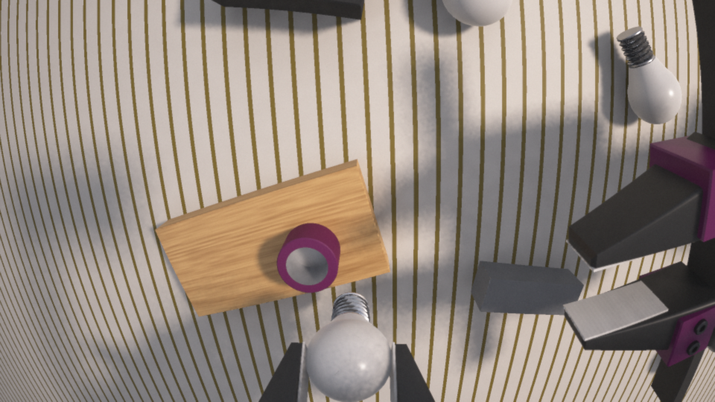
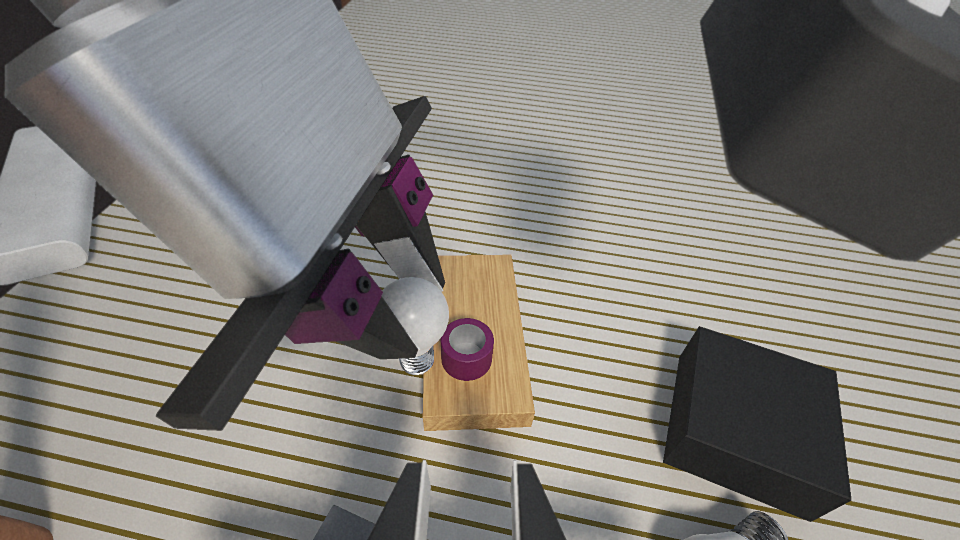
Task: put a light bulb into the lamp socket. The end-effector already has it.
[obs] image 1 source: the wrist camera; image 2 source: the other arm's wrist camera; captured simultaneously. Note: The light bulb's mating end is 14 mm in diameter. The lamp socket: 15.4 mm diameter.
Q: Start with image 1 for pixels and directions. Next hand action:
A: Move the light bulb 18 mm left and 14 mm toward the camera. Then slide it straight in.
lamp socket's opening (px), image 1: (306, 266)
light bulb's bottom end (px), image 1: (351, 306)
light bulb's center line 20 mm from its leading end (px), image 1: (349, 339)
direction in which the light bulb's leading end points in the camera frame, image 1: [0.01, -0.31, 0.95]
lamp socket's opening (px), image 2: (467, 338)
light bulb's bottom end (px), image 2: (417, 360)
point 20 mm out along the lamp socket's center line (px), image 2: (468, 309)
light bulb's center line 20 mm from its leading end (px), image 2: (413, 331)
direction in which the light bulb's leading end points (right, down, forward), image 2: [-0.03, 0.68, 0.73]
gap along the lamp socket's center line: 0 mm
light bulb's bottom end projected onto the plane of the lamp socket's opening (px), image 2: (417, 361)
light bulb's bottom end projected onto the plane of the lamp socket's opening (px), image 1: (351, 306)
